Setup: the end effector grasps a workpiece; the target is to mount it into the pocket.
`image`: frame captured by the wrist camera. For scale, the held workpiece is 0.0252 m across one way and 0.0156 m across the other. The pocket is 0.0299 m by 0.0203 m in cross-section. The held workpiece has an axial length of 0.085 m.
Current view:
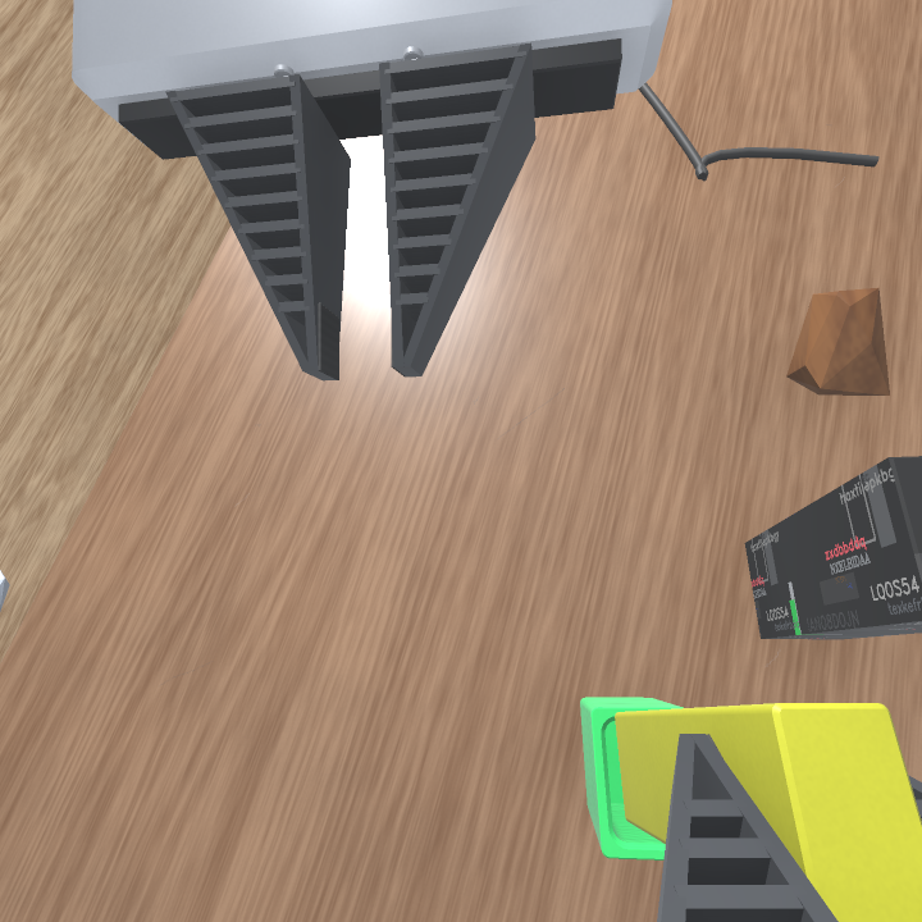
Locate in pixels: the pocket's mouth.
[647, 780]
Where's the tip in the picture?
[649, 765]
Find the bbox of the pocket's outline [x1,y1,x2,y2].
[604, 720, 693, 846]
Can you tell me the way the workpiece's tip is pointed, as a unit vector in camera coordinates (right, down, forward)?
[0.00, 0.42, 0.91]
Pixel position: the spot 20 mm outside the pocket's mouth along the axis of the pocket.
[661, 797]
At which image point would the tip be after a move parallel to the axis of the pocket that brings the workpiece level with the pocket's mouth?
[642, 758]
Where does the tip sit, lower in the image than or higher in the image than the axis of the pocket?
higher
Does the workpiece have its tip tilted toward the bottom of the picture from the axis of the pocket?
yes
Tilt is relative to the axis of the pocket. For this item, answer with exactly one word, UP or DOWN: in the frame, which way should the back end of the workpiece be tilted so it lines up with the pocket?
DOWN
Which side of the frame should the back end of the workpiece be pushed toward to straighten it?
Left
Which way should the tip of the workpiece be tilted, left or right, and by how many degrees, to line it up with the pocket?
Right, 8 degrees
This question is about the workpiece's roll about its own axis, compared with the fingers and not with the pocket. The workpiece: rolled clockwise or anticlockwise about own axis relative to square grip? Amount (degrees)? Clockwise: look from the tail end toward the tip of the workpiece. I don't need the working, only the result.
0°
